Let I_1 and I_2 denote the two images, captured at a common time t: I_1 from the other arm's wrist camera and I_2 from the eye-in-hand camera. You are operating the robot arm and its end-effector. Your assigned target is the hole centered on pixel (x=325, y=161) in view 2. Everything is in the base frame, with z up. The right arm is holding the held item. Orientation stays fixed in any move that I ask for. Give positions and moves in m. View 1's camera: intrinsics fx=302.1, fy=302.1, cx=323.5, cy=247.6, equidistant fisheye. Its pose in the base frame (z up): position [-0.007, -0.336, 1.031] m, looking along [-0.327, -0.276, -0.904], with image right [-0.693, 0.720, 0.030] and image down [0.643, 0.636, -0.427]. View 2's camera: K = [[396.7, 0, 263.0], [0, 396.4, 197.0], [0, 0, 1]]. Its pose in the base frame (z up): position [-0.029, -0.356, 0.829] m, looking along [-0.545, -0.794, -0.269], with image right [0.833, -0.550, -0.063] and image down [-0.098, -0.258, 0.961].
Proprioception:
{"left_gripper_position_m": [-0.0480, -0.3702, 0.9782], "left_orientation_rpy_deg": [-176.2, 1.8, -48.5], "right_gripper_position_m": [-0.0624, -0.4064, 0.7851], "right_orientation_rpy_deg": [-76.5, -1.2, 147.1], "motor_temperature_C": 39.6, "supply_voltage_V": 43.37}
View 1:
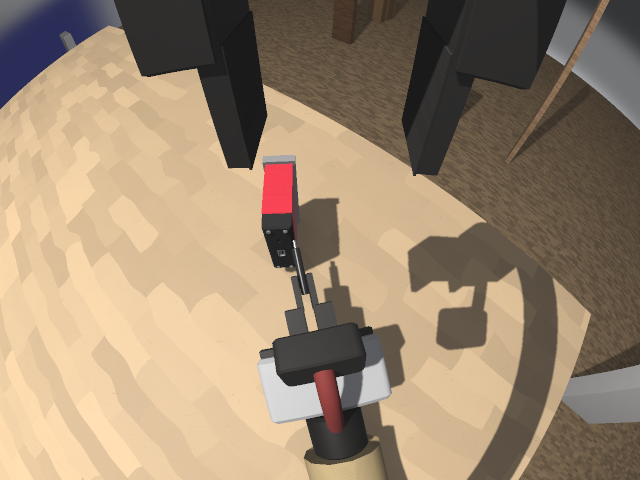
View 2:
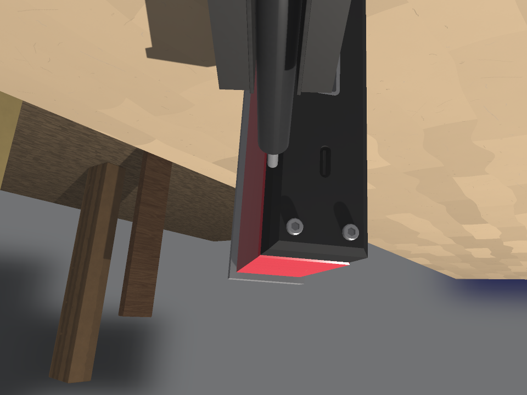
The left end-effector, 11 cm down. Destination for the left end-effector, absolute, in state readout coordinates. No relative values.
[-0.0480, -0.3702, 0.8682]

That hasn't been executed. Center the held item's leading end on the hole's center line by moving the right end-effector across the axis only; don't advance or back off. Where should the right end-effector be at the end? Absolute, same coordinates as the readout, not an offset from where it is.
[-0.0524, -0.4159, 0.7848]

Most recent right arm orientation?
[-76.5, -1.2, 147.1]
